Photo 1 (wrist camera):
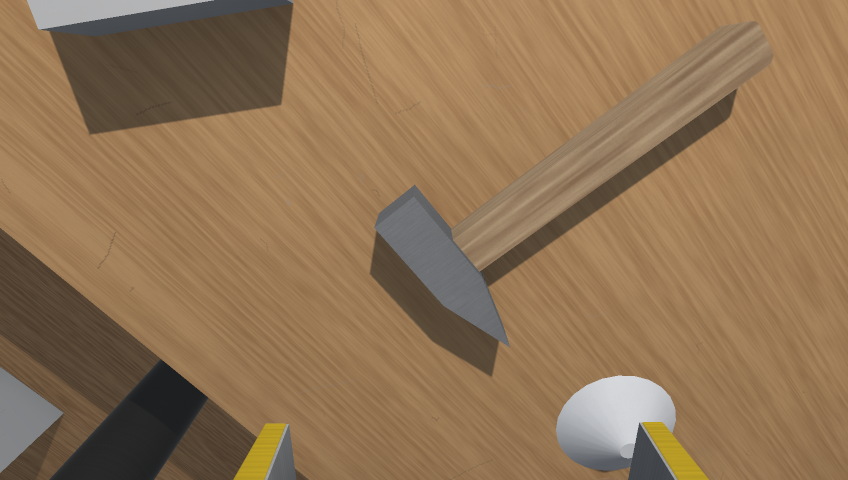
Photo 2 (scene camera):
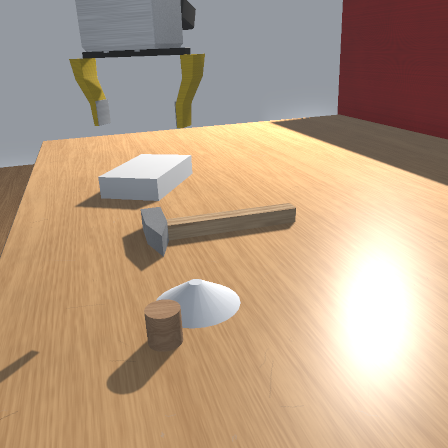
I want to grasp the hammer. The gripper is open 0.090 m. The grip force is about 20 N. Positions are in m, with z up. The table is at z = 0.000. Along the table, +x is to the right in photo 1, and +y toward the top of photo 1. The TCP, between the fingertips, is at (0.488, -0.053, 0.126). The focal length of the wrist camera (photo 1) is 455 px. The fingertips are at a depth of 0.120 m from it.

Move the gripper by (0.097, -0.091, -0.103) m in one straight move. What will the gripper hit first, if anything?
Nothing

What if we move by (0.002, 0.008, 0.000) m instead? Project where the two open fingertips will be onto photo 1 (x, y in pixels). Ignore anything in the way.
(297, 429) and (645, 428)

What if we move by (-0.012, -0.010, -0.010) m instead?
(264, 454) and (572, 452)

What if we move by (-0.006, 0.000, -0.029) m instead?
(297, 383) and (574, 381)

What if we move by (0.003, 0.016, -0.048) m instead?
(332, 310) and (589, 309)

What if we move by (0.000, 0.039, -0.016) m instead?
(295, 293) and (629, 292)
